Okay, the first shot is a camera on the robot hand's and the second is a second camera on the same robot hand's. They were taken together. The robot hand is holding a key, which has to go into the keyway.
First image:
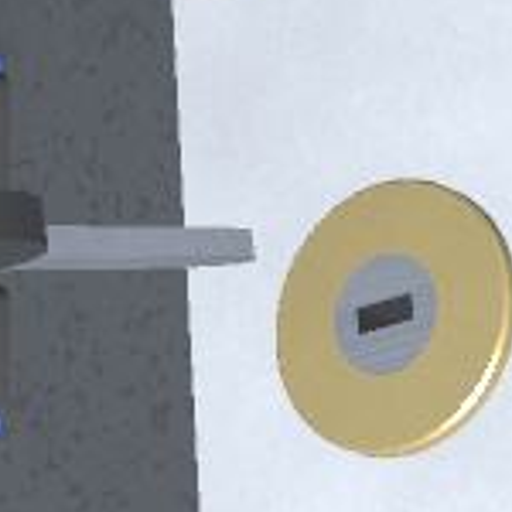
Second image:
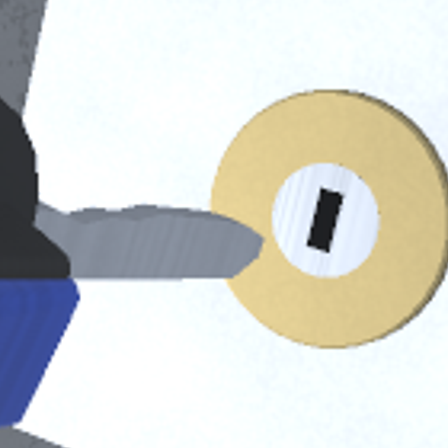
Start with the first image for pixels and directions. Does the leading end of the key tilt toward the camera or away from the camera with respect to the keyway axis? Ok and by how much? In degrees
Away, 6°
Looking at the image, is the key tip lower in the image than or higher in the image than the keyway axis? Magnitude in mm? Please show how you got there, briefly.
Leading end at [245, 248], keyway at [384, 313]
Gap along the axis ≈ 22.3 mm
Pushed straight in, it lands at [384, 300]
Its miss has a component of 12.5 px up in the image
Scale that way ≈ 10.02 px/mm
Offset = 12.5 / 10.02 = 1.2 mm
Answer: Higher, 1.2 mm
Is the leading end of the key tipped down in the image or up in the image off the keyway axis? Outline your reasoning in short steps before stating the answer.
Leading end at [245, 248]
20 mm back along its center line: [98, 248]
If it were straight, that would be at [96, 192]
The difference has a component of 51.8 px down in the image
At about 12.02 px/mm, that's 51.8 / 12.02 = 4.3 mm
Its back end leans asin(4.3 / 20) = 12° that way, so its leading end points up in the image
Answer: Up
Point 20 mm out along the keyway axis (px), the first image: [261, 269]
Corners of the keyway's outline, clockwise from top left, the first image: [356, 308], [411, 292], [414, 319], [358, 335]
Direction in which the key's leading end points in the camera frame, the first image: [0.63, 0.00, 0.78]
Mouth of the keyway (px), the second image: [325, 220]
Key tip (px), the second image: [251, 242]
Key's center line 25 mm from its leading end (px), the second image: [76, 240]
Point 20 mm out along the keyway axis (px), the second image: [249, 235]
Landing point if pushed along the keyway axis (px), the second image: [336, 224]
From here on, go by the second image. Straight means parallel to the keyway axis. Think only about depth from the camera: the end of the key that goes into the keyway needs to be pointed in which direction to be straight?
Away from the camera
